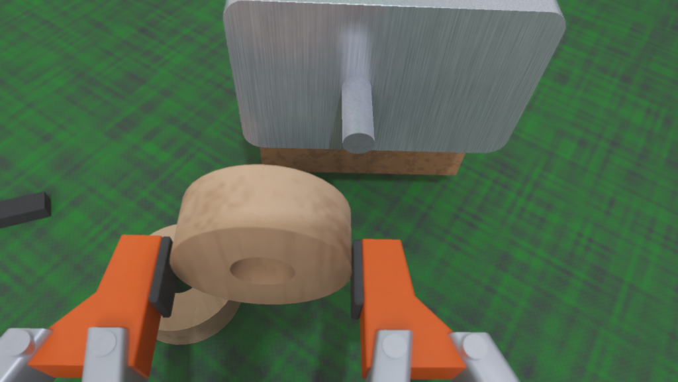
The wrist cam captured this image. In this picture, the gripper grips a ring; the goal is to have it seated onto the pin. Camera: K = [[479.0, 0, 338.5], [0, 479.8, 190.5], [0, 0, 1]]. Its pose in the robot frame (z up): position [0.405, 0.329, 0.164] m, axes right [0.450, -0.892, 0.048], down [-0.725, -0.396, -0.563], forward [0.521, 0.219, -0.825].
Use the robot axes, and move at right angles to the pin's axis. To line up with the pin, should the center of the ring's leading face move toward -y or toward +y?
-y
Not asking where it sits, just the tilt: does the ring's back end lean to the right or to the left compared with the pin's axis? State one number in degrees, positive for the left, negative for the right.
0
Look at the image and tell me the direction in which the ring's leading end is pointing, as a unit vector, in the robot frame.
[0.89, 0.45, 0.00]
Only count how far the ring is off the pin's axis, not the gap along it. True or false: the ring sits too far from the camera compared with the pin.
True
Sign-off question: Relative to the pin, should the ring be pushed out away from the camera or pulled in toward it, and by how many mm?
In toward the camera, 4.5 mm
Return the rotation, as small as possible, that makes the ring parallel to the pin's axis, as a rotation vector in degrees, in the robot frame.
[0, 0, 0]
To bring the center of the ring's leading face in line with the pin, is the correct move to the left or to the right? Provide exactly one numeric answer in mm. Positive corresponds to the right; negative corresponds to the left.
21.3
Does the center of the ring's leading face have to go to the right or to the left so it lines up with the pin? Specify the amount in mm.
21.3 mm right
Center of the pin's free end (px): [358, 143]
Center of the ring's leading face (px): [268, 214]
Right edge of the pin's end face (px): [374, 144]
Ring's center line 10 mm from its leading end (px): [264, 252]
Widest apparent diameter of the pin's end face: 32 px
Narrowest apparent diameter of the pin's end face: 21 px
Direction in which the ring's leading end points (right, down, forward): [0.00, -0.83, 0.56]
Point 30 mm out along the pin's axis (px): [362, 251]
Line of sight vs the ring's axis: 59 degrees
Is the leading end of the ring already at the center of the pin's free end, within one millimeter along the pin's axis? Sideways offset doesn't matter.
No
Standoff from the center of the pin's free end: 18.5 mm
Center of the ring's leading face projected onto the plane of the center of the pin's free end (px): [273, 152]
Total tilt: 0 degrees
